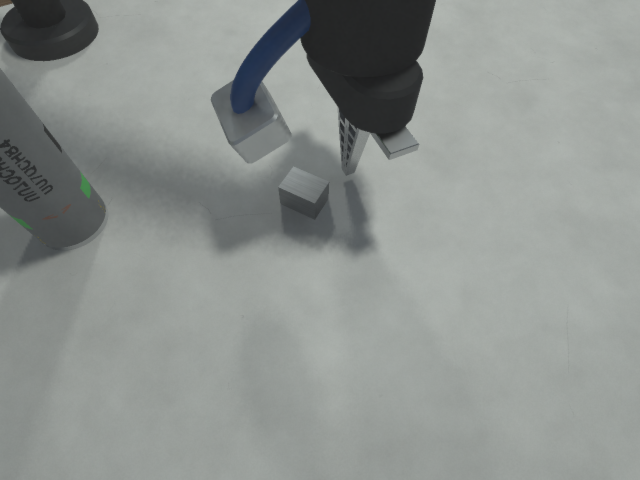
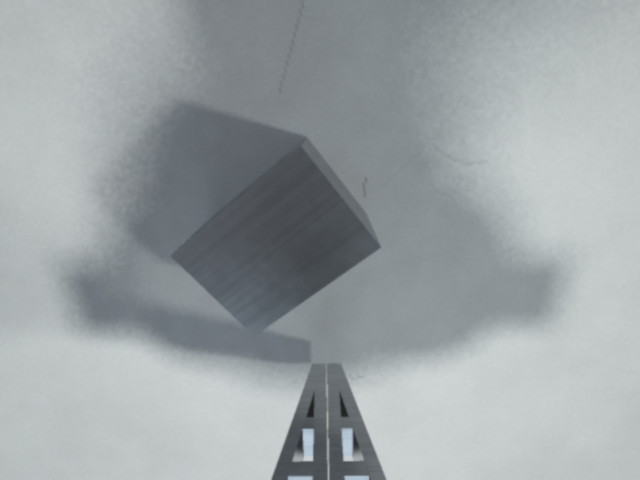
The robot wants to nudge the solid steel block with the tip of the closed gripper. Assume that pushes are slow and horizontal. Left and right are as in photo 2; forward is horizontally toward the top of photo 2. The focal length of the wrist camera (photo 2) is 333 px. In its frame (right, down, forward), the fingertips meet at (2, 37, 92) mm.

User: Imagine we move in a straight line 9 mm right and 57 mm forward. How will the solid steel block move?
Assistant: It slides, and turns counterclockwise by about 35° (seen from above).
